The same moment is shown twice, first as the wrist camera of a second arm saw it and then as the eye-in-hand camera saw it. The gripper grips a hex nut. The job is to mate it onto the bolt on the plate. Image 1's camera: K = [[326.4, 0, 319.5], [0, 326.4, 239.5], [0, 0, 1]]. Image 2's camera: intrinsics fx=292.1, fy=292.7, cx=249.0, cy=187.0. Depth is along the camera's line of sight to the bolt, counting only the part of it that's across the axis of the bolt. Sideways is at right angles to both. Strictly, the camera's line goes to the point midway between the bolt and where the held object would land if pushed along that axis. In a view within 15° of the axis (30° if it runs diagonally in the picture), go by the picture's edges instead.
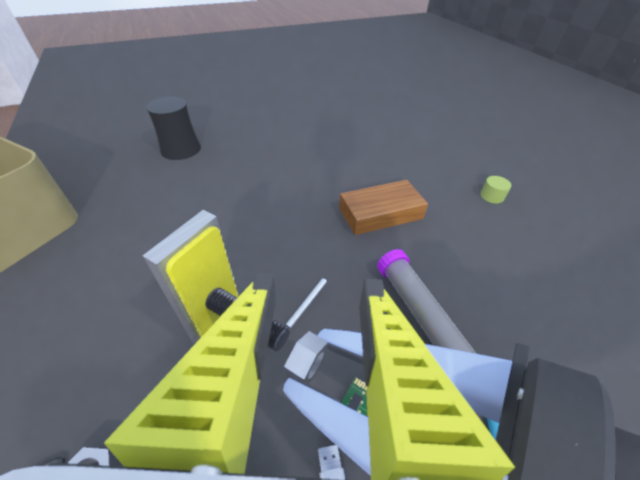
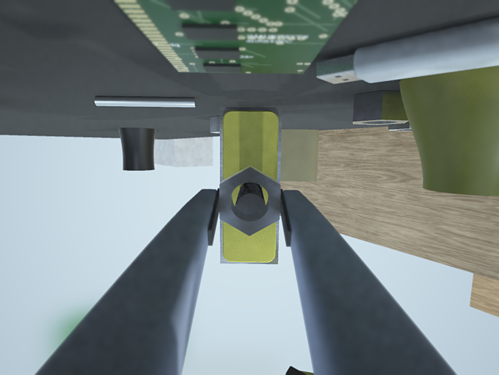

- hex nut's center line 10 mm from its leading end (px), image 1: (311, 362)
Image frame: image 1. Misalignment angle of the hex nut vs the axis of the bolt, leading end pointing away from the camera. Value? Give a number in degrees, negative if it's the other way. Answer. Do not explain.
0
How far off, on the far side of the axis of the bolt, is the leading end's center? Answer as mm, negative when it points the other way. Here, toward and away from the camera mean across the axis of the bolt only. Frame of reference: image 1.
7
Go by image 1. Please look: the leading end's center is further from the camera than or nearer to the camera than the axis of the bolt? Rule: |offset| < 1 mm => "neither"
further
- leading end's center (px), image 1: (297, 353)
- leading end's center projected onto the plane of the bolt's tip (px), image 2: (250, 193)
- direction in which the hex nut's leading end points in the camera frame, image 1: [-0.85, -0.39, 0.35]
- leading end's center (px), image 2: (250, 196)
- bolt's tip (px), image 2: (250, 207)
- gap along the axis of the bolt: 10 mm
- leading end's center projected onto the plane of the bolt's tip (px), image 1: (283, 345)
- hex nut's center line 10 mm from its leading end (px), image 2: (249, 200)
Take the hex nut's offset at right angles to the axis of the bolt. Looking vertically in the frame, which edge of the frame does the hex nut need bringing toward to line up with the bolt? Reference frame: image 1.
The top edge
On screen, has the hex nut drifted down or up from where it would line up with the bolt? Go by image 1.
Down
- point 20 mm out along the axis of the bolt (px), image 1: (311, 357)
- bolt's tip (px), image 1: (282, 340)
